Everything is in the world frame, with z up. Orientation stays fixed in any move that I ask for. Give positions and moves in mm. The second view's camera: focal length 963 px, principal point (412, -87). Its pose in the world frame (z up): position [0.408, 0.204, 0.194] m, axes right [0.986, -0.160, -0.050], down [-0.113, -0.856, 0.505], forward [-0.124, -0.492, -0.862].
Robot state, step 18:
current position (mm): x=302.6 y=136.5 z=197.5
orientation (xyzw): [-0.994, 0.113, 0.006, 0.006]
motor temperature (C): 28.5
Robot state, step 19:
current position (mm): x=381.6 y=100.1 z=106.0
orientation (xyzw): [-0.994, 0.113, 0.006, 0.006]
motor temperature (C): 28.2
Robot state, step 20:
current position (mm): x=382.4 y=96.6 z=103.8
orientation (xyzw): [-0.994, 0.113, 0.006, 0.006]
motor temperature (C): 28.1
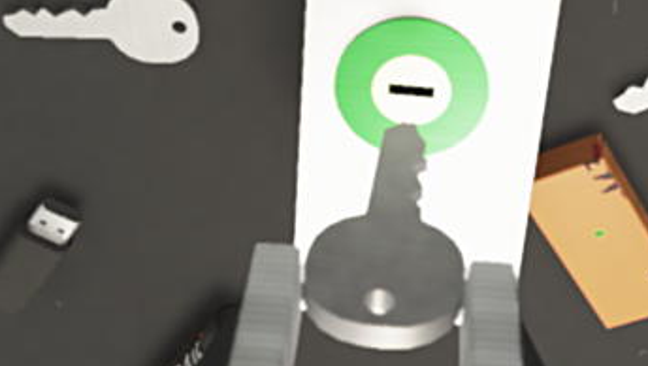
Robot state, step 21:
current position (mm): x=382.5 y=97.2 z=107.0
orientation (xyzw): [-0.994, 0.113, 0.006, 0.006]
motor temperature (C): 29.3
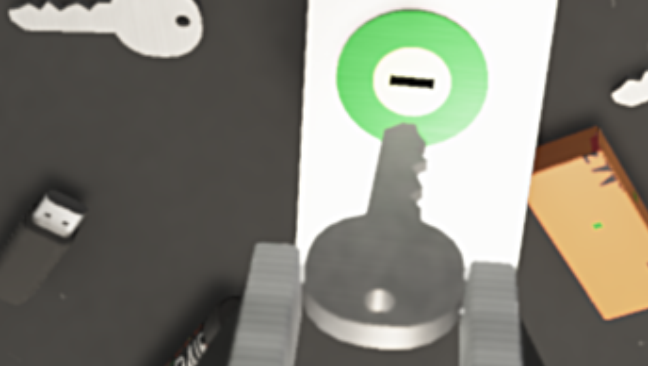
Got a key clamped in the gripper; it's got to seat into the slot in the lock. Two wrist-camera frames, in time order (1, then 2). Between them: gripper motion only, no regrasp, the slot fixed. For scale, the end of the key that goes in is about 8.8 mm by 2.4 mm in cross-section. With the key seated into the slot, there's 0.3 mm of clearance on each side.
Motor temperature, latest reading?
29.3 C

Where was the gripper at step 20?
x=382.4 y=96.6 z=103.8
